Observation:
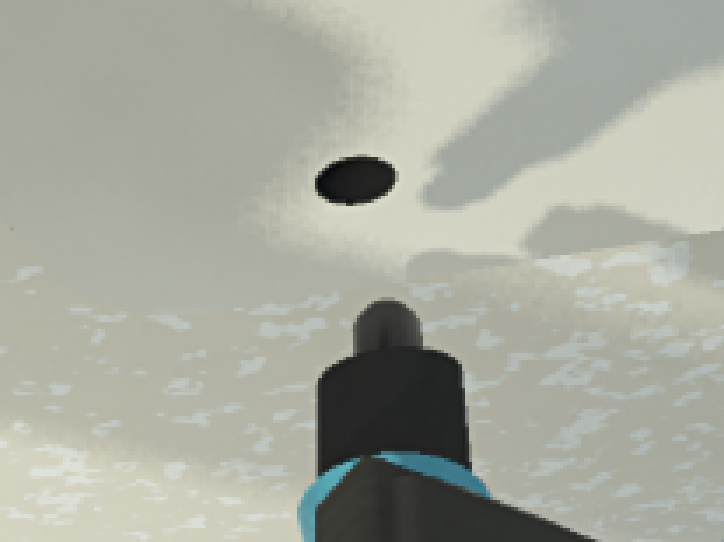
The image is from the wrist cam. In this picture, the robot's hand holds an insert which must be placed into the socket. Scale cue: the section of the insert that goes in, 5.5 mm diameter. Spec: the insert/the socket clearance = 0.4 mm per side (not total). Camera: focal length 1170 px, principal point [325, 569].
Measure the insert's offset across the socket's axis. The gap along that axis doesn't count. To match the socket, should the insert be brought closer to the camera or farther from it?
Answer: Closer
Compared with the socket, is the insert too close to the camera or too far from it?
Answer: Too far
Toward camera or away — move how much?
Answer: 7 mm toward the camera.
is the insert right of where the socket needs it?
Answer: yes
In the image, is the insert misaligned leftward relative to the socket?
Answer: No
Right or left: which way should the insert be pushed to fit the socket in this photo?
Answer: It should be pushed to the left.
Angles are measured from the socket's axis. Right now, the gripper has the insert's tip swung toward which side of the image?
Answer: Right
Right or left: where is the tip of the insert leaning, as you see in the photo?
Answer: right
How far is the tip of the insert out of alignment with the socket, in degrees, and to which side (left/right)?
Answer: 3 degrees, right
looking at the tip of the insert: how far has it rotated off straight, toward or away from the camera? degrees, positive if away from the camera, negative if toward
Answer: +20°
